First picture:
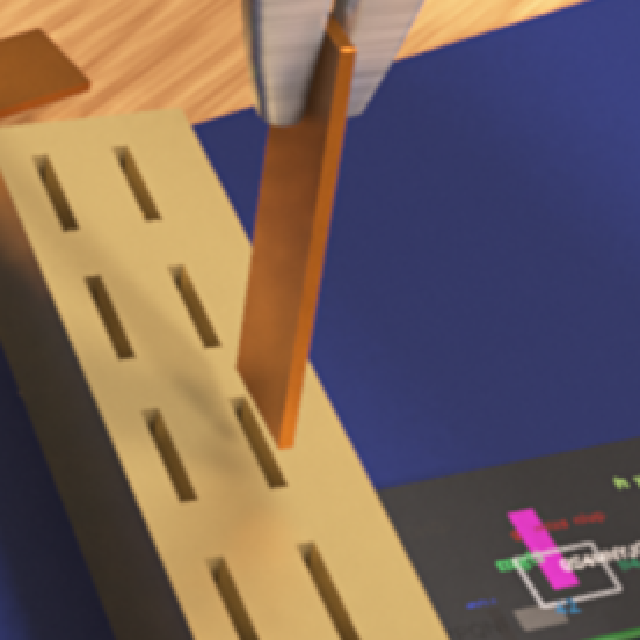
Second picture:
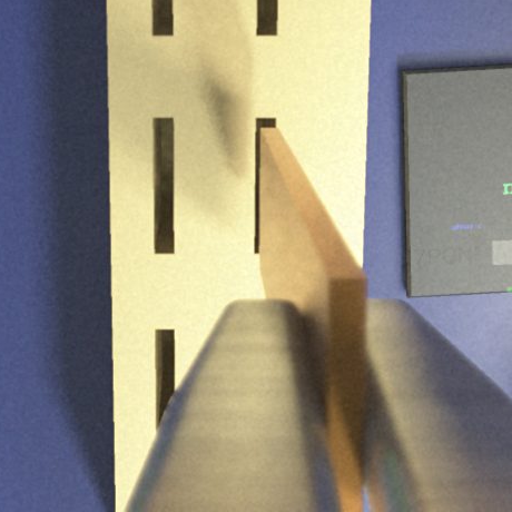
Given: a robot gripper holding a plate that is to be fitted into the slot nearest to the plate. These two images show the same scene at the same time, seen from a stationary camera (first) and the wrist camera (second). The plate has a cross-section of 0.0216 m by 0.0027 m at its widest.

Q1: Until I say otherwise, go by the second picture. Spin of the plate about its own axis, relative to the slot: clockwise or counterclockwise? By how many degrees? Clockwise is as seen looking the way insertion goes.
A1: 0.0 degrees
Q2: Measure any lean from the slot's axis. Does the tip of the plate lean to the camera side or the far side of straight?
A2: It leans to the far side, by 4.0°.
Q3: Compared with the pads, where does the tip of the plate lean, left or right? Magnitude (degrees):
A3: 0.1 degrees right
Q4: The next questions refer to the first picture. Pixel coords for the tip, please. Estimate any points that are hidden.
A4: (263, 408)
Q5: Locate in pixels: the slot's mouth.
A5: (257, 441)
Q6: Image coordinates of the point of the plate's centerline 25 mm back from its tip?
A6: (281, 292)
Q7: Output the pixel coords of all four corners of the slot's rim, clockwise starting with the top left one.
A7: (227, 398), (245, 395), (288, 486), (270, 489)
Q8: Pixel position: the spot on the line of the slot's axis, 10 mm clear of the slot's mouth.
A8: (265, 399)
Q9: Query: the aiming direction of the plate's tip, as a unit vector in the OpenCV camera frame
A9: [-0.07, 0.78, 0.62]
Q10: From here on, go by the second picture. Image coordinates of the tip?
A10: (268, 199)
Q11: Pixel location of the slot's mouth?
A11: (265, 186)
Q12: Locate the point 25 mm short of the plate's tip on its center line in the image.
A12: (282, 240)
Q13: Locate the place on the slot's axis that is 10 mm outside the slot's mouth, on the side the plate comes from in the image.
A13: (269, 204)
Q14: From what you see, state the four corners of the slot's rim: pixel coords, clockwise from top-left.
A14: (255, 117), (276, 117), (274, 254), (253, 254)
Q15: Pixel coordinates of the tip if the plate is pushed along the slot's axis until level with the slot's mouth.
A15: (265, 185)
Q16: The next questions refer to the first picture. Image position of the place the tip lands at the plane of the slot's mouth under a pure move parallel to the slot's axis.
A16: (257, 440)
